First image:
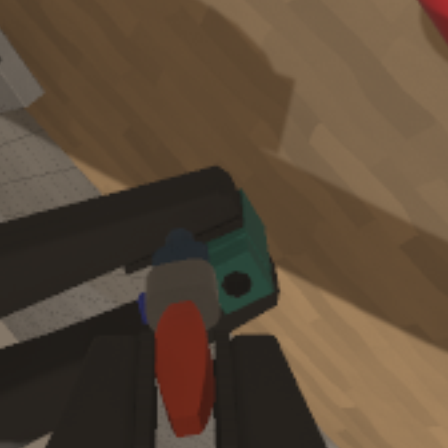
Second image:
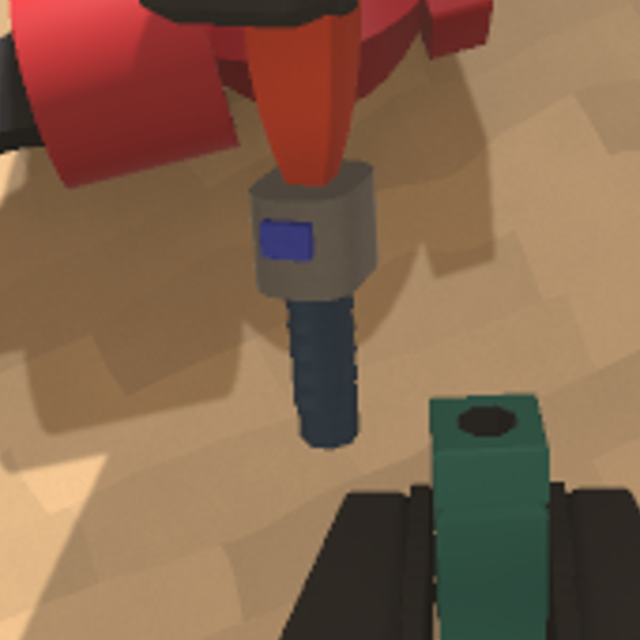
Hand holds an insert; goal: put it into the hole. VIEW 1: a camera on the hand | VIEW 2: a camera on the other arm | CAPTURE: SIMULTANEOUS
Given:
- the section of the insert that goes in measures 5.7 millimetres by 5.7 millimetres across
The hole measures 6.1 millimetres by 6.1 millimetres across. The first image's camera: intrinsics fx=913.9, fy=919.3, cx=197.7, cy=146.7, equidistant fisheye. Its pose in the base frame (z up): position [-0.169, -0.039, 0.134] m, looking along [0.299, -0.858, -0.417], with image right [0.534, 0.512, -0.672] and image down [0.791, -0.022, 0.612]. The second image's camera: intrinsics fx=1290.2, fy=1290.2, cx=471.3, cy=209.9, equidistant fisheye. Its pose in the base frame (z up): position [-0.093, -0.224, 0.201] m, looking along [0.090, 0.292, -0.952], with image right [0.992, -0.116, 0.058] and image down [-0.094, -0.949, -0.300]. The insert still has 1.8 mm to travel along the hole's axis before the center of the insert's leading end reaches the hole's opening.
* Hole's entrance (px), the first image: (236, 284)
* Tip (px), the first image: (179, 239)
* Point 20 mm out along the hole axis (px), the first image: (240, 337)
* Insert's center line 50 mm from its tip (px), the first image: (185, 383)
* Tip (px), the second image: (330, 436)
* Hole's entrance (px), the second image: (487, 420)
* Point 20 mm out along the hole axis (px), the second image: (484, 250)
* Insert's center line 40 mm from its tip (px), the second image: (305, 55)
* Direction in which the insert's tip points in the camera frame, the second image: [0.02, 0.95, 0.33]
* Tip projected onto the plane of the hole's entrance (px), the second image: (331, 451)
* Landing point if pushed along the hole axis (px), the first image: (180, 235)
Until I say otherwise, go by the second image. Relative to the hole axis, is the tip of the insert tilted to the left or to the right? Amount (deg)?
0 deg
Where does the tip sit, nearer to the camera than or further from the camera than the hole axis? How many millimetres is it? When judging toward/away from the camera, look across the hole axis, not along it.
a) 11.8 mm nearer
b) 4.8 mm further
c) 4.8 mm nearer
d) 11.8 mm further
c
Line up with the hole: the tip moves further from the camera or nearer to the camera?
Further
